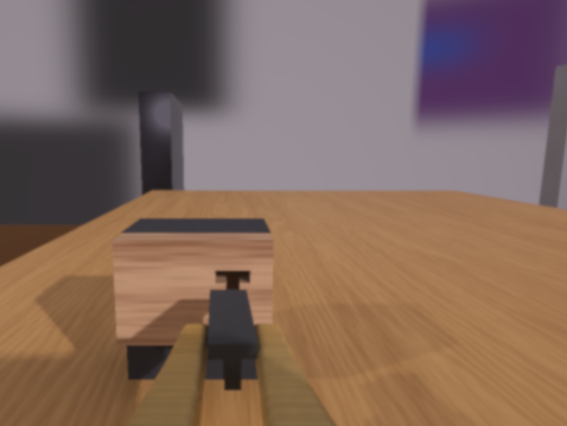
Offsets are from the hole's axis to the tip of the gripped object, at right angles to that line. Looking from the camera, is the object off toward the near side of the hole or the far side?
Far side

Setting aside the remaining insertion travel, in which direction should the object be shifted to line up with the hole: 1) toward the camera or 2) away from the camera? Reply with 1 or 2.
1

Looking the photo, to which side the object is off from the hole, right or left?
Left

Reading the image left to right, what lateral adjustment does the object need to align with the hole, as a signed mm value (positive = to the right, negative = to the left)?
+1.4 mm

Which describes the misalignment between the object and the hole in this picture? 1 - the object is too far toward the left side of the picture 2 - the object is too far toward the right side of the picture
1

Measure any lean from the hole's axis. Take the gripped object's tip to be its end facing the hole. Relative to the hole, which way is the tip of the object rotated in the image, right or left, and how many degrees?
Left, 2 degrees

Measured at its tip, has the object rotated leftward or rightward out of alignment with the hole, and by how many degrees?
Leftward, 2°

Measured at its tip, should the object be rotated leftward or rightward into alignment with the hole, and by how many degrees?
Rightward, 2°
